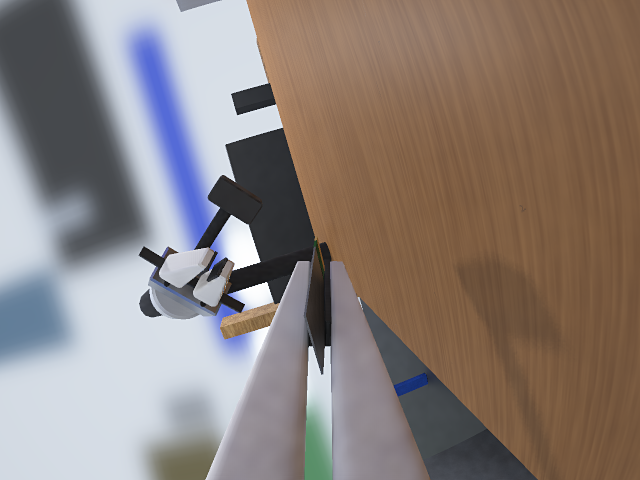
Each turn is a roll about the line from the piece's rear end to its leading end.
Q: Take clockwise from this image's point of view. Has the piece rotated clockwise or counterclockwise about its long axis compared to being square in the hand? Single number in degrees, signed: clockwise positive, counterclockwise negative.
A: -13
